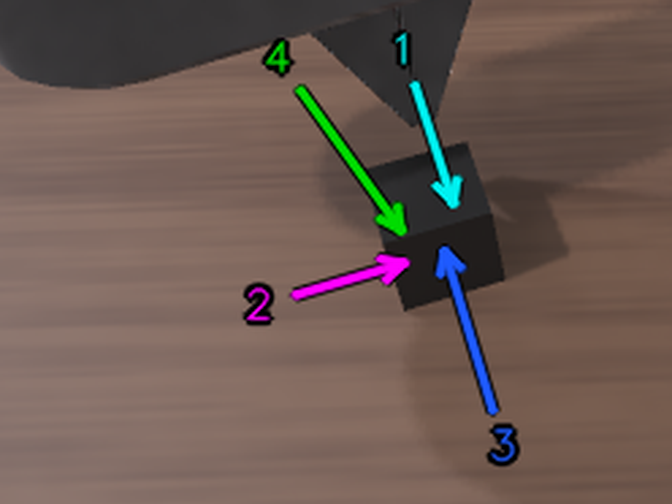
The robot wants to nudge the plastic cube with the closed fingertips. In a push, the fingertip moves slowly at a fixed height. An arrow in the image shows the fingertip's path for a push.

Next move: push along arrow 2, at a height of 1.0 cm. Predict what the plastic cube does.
It slides, and turns counterclockwise by about 20° (seen from above).

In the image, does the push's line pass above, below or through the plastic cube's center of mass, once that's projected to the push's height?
Below it

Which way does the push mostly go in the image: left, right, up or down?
right
